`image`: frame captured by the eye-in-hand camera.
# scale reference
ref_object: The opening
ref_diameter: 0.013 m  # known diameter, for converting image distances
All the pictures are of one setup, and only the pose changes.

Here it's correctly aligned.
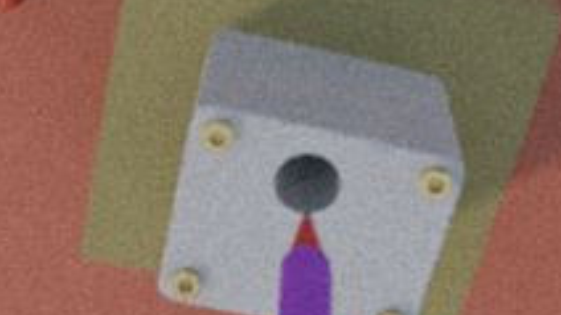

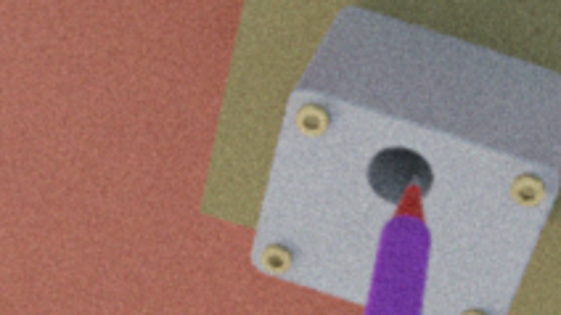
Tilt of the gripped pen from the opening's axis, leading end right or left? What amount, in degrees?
4° left
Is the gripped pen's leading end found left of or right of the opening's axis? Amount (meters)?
0.0028 m right
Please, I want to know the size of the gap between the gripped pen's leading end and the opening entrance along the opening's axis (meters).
0.0103

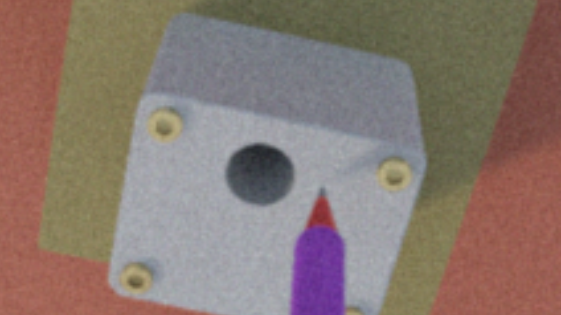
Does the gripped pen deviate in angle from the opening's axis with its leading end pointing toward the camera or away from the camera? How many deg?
1° toward
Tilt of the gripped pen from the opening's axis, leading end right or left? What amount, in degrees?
1° right
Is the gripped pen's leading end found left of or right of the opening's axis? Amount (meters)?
0.0115 m right
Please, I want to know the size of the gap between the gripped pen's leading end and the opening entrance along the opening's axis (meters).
0.0021

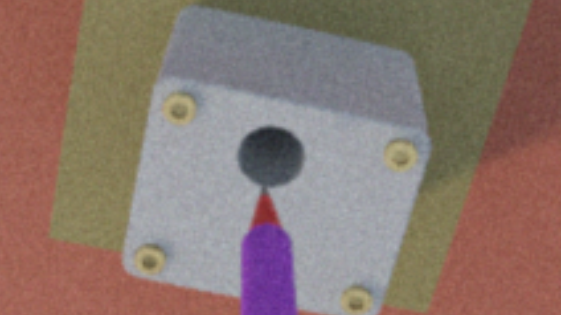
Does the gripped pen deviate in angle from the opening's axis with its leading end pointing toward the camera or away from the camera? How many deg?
2° toward
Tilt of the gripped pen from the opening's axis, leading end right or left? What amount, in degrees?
3° left
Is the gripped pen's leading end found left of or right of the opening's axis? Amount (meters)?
0.0008 m left
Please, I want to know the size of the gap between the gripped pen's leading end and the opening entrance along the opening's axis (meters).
0.0110

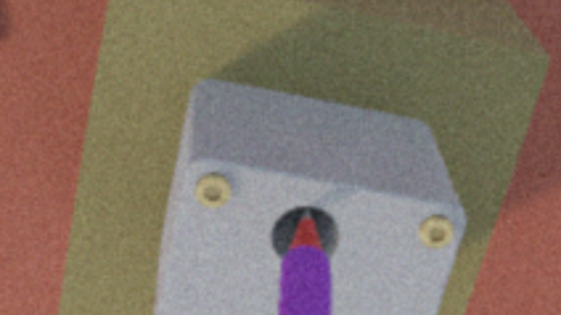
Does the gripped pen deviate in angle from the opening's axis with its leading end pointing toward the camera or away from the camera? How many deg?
1° toward
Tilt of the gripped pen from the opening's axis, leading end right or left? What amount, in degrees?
4° right
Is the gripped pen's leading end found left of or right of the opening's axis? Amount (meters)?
0.0009 m right
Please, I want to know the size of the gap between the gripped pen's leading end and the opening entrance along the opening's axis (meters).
0.0002
